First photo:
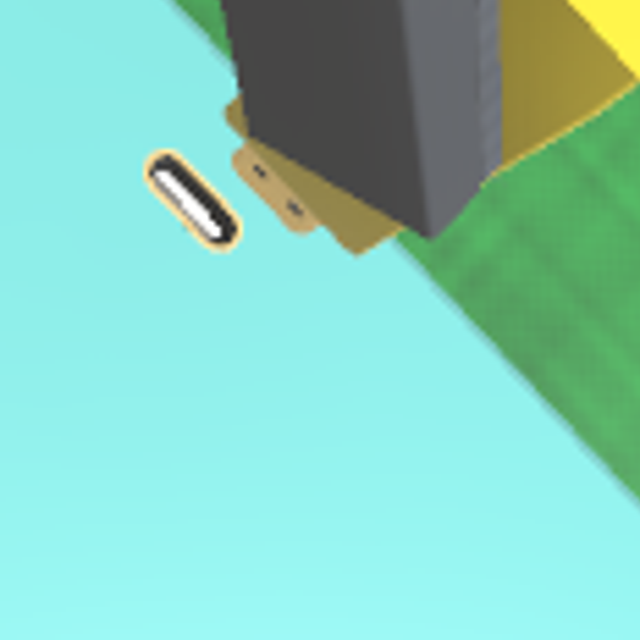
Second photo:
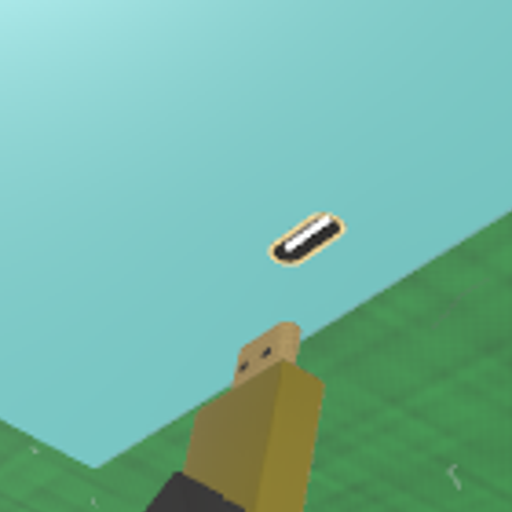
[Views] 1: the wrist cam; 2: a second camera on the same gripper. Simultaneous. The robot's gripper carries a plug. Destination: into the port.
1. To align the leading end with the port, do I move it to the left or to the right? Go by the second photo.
right
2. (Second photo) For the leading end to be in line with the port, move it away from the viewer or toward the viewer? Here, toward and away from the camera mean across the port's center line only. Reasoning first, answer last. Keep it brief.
The second photo: leading end at (270, 339), port at (306, 239)
The first photo: leading end at (272, 191), port at (193, 200)
Let g be the gap along the axis, d the offset away from the second photo's camera, and s the offset to the right in the second photo
s ≈ -1.6 mm
In the second photo it looks 10.3 mm out along the axis: 0.76 g + 0.65 d = 10.3
In the first photo it looks 3.1 mm across the axis (down is positive): 0.79 d - 0.61 s = 3.1
Solving: g = 11.3 mm, d = 2.7 mm
=> toward
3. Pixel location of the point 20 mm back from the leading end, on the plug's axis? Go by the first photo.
(380, 114)
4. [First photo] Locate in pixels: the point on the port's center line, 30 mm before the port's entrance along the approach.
(341, 86)
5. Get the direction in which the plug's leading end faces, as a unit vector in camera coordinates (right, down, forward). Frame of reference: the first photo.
[-0.47, 0.27, 0.84]
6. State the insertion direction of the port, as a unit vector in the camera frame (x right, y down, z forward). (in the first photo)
[-0.47, 0.27, 0.84]
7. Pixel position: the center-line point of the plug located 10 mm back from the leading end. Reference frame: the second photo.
(253, 420)
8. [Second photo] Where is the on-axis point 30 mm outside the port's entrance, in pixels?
(258, 485)
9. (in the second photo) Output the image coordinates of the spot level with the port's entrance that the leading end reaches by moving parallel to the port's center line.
(287, 253)
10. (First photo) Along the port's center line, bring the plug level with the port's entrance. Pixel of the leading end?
(220, 228)
